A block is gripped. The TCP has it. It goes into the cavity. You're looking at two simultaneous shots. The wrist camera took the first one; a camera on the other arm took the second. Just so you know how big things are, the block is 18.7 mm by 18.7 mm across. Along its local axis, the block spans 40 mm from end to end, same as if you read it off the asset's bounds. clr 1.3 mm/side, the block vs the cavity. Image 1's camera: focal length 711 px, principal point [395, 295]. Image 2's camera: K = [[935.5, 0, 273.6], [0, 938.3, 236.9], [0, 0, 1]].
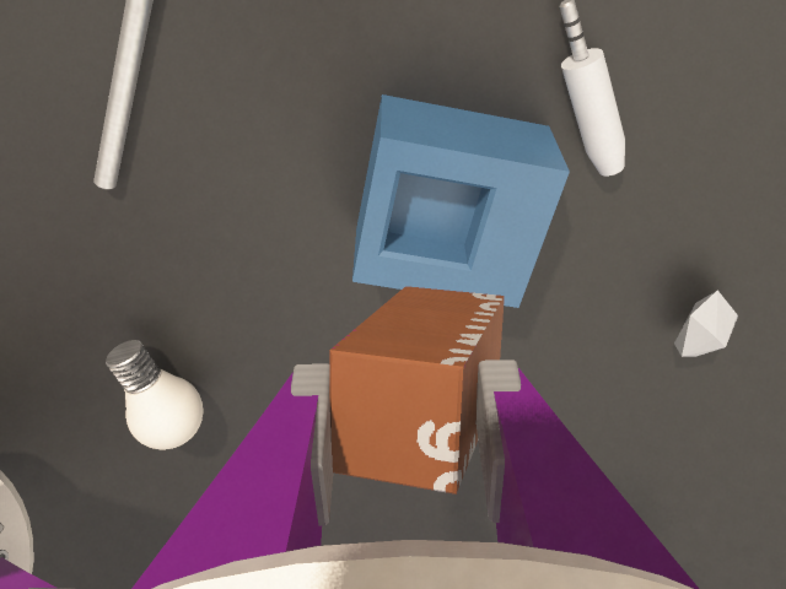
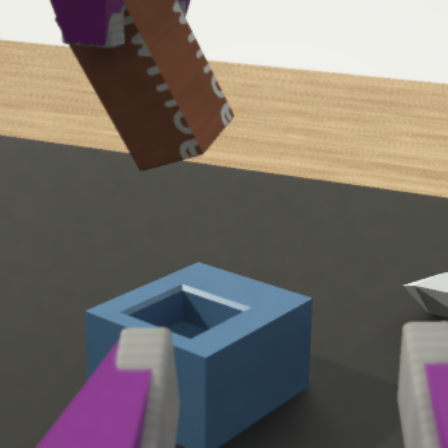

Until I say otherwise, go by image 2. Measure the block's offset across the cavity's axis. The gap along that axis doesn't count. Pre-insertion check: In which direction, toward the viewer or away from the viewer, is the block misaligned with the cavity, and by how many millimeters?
Away from the viewer, 0.8 mm

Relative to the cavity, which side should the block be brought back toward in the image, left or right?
Left

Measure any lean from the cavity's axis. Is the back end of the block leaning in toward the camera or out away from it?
toward

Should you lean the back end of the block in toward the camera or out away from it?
away

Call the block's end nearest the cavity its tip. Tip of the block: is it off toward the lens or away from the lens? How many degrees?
Away from the lens, 4°

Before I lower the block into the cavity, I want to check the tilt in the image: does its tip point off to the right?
Yes

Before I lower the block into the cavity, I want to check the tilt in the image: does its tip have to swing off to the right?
No
